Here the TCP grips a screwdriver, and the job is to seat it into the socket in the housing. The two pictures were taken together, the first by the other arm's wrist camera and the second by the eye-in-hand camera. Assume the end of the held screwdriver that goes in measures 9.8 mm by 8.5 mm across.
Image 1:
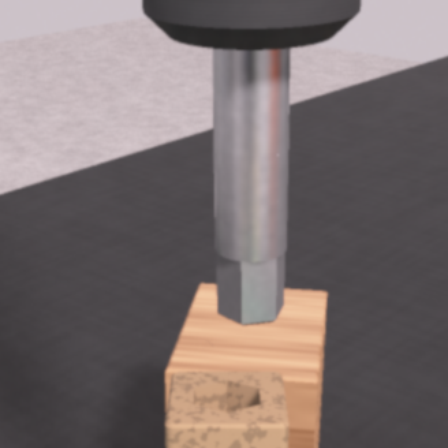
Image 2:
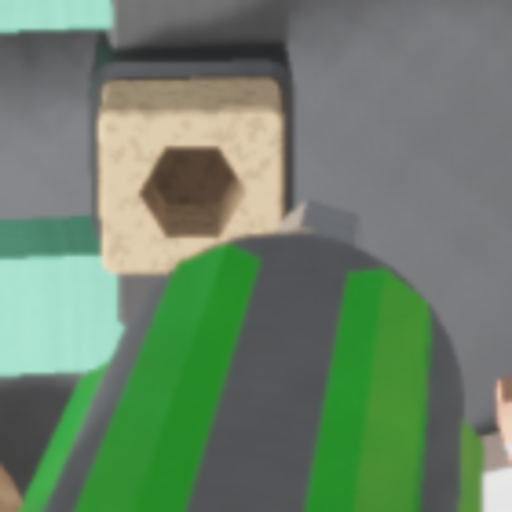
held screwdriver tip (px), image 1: (250, 312)
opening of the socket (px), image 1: (226, 396)
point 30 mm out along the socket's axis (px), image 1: (226, 174)
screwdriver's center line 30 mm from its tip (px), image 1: (251, 103)
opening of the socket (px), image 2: (192, 192)
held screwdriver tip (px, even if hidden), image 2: (320, 248)
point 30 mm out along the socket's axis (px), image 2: (193, 289)
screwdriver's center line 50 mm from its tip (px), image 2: (276, 441)
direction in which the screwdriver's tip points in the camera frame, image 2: [0.09, -0.22, 0.97]
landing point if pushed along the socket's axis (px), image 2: (316, 225)
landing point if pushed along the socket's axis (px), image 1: (250, 362)
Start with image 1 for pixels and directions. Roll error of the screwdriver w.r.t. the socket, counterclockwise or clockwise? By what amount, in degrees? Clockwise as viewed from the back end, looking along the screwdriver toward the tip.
clockwise, 16°
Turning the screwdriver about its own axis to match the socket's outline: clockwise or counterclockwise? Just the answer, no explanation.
counterclockwise
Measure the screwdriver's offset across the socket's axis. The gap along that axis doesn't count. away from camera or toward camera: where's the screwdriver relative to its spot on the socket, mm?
away from camera, 11.5 mm
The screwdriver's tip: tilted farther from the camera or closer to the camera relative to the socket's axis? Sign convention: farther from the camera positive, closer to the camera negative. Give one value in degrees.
6
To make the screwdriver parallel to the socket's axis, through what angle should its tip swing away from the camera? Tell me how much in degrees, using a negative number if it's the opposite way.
-6
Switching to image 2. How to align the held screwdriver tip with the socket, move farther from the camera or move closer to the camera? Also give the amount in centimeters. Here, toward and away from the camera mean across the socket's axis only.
closer, 0.43 cm
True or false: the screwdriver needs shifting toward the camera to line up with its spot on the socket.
True
